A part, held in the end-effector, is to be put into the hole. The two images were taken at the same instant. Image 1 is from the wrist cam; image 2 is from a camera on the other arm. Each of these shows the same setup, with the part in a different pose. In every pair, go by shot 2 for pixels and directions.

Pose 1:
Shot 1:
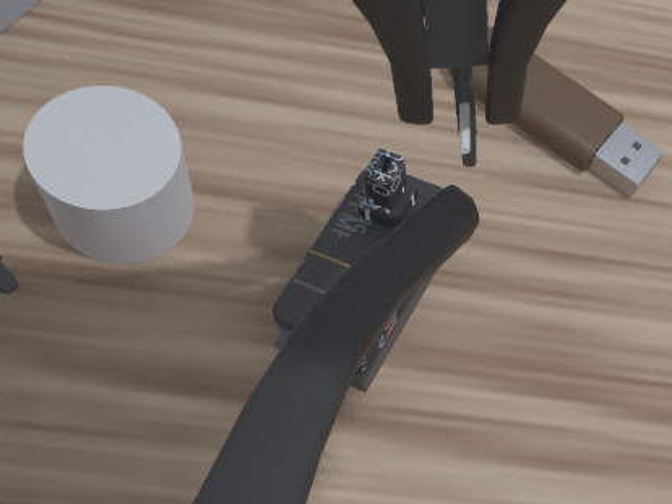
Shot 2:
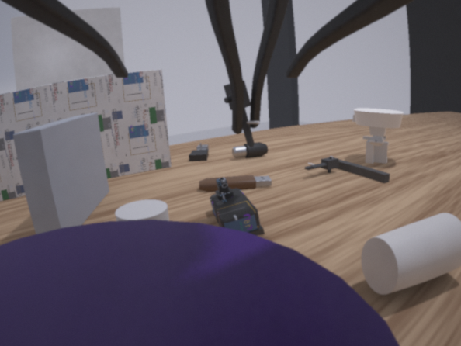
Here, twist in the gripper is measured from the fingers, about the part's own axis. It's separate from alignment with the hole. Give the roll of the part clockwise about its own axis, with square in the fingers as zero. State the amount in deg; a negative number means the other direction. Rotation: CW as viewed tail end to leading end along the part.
0.0
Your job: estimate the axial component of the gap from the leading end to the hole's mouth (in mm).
15.5 mm

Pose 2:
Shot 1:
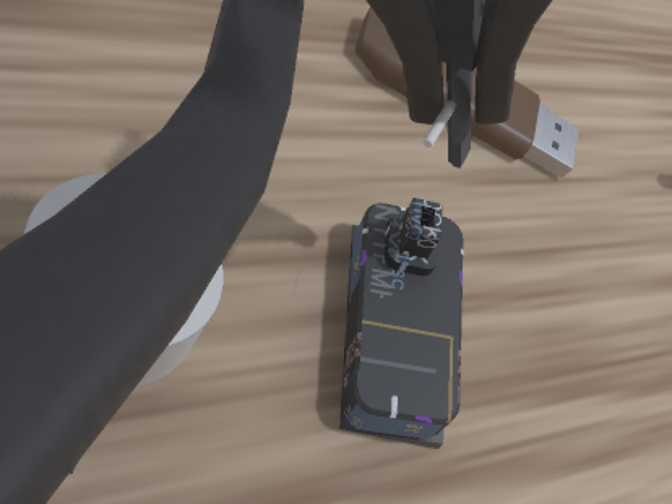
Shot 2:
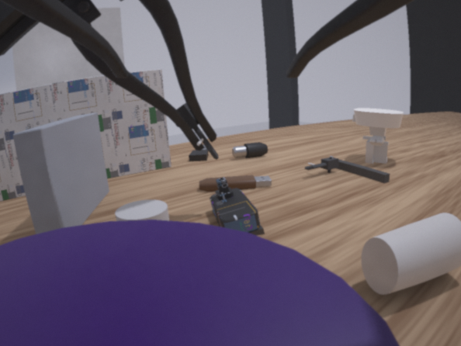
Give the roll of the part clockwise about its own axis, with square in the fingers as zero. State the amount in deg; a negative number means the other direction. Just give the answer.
24.6
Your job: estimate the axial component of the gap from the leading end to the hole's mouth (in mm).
11.7 mm
